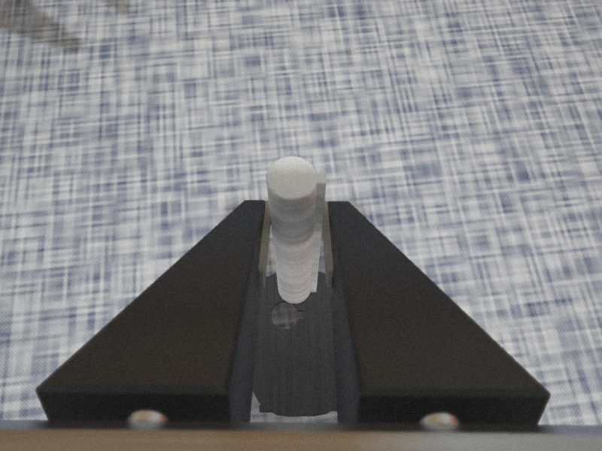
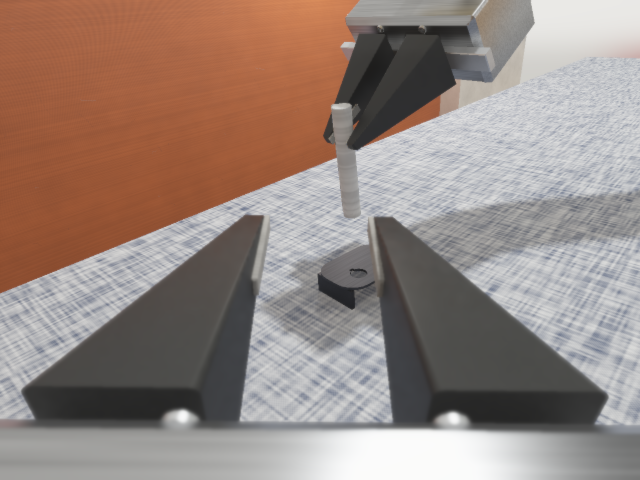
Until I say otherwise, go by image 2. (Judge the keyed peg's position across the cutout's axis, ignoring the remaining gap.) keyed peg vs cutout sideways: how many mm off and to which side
3.4 mm, left
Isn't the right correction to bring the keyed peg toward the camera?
Yes
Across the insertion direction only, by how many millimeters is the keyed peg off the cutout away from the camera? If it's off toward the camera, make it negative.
+2.6 mm
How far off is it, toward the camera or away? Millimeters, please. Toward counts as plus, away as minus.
-2.6 mm
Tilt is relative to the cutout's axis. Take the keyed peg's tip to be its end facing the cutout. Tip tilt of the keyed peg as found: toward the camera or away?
As found, the tip is tilted 4° away from the camera.
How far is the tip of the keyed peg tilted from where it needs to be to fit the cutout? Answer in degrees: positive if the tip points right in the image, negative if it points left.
+4°
